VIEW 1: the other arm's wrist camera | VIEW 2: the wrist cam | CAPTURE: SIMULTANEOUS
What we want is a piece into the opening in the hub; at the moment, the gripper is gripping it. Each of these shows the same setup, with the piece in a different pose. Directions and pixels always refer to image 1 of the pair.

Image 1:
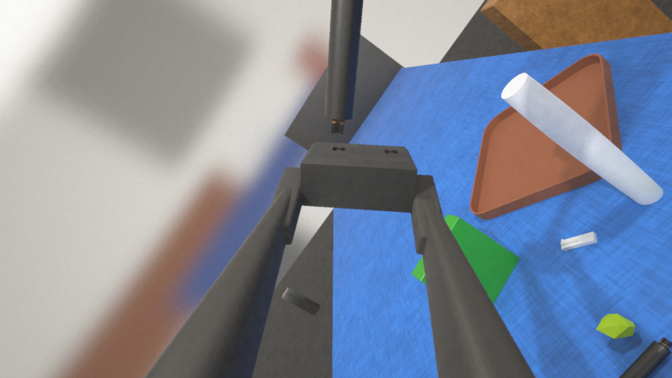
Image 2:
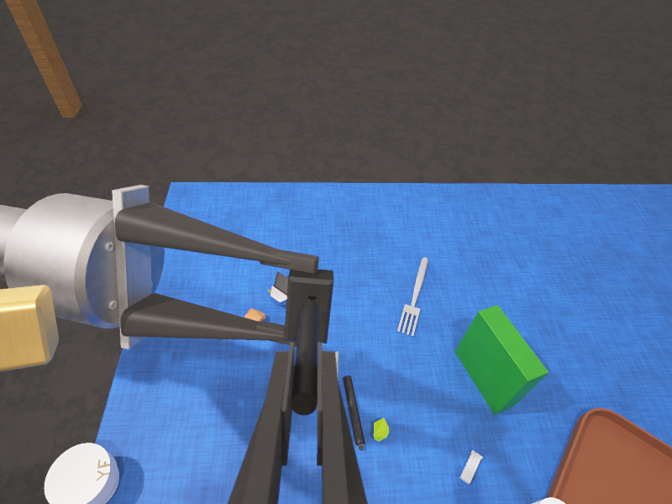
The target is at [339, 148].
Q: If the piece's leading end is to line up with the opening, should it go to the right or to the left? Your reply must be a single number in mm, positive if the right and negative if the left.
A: 1
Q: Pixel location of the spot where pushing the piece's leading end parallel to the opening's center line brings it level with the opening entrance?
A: [337, 149]

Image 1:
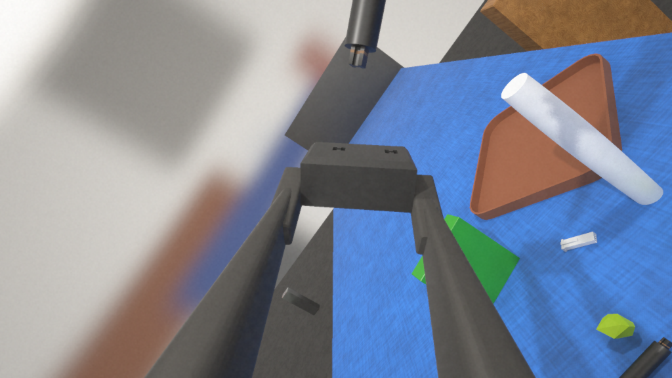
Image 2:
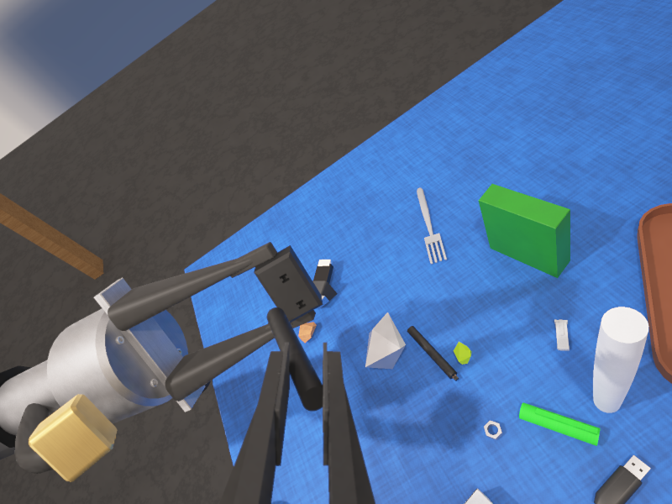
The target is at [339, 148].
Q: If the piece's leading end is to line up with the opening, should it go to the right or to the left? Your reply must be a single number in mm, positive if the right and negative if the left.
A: -4
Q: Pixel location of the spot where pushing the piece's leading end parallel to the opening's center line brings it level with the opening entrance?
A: [352, 155]
